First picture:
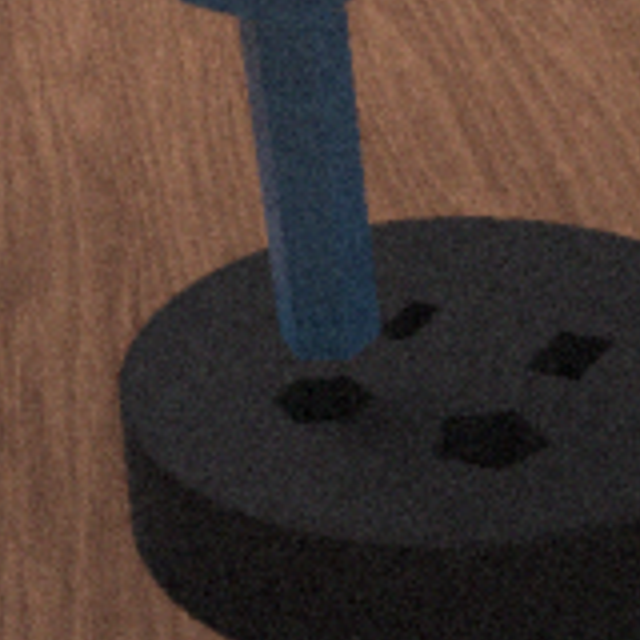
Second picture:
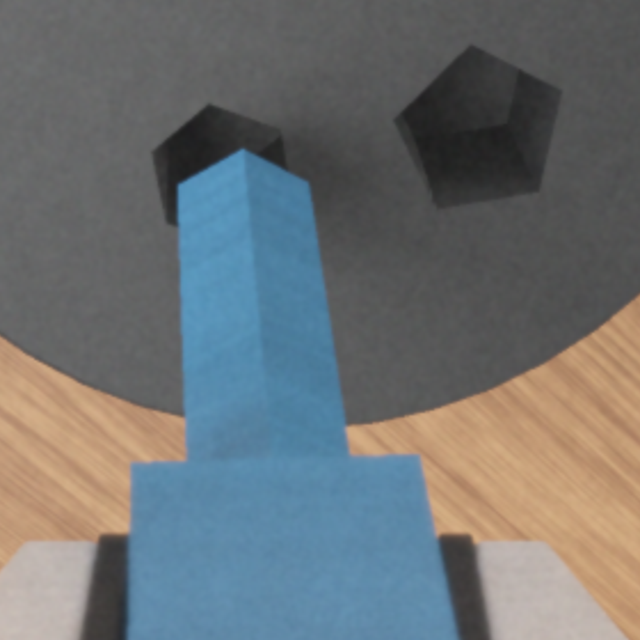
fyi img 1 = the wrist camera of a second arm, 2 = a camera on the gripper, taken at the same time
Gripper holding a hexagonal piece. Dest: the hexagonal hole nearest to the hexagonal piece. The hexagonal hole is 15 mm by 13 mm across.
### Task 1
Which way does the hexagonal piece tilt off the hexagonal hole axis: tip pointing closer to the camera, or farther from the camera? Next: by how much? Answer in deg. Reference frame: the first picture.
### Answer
farther, 6.4°
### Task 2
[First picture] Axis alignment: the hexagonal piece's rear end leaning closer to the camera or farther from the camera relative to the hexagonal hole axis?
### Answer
closer
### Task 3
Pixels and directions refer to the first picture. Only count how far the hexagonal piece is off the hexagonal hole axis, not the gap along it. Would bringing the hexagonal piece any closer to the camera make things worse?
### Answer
Yes
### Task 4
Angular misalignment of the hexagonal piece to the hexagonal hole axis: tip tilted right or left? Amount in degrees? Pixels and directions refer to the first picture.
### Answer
right, 3.8°
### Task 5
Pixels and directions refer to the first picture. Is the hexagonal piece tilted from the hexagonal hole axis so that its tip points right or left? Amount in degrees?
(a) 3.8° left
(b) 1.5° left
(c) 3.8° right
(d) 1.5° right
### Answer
c
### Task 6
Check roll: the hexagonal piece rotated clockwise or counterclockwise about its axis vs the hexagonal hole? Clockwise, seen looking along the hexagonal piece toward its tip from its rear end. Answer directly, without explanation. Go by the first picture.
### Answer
clockwise
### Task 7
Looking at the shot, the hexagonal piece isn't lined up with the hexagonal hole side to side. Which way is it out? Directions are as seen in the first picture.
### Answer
Right
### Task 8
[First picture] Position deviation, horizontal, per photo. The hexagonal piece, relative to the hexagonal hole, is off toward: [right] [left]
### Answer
Right
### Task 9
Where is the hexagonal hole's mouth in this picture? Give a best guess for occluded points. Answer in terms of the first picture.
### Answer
[323, 399]
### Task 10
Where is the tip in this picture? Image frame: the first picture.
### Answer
[330, 333]
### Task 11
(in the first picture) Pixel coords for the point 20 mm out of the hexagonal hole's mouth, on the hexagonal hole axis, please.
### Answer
[318, 273]
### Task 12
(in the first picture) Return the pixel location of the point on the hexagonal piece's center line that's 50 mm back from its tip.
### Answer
[290, 6]
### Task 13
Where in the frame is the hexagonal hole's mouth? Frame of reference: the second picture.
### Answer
[222, 177]
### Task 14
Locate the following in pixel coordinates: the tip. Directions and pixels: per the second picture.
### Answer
[243, 218]
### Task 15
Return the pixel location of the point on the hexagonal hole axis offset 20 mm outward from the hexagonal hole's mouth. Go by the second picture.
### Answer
[225, 251]
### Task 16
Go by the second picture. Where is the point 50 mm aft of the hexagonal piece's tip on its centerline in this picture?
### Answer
[272, 543]
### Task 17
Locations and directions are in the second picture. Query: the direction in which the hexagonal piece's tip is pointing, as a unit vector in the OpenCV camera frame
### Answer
[-0.06, -0.62, 0.78]
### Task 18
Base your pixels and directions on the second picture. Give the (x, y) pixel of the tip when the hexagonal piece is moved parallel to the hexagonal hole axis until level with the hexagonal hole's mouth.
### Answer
[241, 178]
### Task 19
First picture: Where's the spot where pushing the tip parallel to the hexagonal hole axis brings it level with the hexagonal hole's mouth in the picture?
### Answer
[333, 403]
